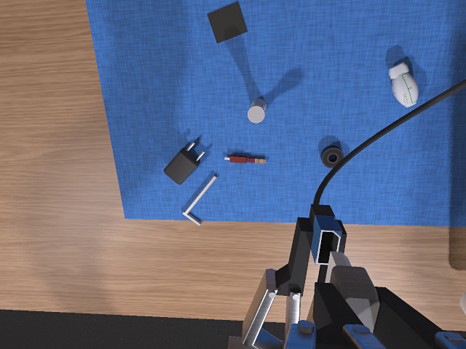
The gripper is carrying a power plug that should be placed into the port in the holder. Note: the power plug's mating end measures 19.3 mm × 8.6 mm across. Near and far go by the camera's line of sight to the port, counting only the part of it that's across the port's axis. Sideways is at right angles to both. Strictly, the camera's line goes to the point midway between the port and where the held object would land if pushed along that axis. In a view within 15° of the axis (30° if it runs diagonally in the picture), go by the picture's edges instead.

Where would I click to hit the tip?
[336, 268]

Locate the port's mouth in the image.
[328, 248]

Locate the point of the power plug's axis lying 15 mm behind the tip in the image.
[344, 289]

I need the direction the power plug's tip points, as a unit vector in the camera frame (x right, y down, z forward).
[0.07, -0.34, 0.94]

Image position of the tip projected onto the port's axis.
[336, 268]

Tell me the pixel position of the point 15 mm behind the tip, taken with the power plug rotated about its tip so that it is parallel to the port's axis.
[344, 289]

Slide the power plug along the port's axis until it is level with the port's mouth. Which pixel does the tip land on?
[328, 248]
